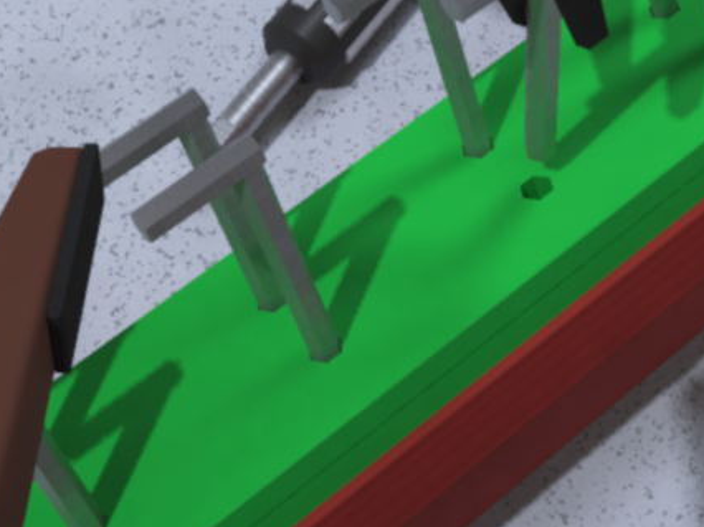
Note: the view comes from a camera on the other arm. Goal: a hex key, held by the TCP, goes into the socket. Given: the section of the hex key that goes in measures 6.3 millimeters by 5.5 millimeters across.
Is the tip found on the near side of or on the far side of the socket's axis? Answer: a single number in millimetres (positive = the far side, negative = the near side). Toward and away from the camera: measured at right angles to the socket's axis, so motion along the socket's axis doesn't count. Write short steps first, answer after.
Tip at (539, 151), socket at (536, 187)
Gap along the axis ≈ 8.0 mm
Pushed straight in, it lands at (547, 179)
Its miss has a component of 5.1 px to the far side
Scale that way ≈ 3.54 px/mm
Offset = 5.1 / 3.54 = 1.4 mm
=> 1.4
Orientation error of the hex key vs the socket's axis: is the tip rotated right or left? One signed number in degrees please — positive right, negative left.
-10
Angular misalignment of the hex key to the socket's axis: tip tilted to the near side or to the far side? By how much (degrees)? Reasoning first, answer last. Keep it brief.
Tip at (539, 151)
30 mm back along its center line: (542, 53)
If it were straight, that would be at (508, 35)
The difference has a component of 22.1 px to the near side
At about 3.5 px/mm, that's 22.1 / 3.5 = 6.3 mm
Its back end leans asin(6.3 / 30) = 12° that way, so its tip points to the far side
=> Far side, 12°
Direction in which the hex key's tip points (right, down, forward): [0.08, 0.60, 0.80]
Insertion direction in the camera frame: [0.27, 0.72, 0.65]
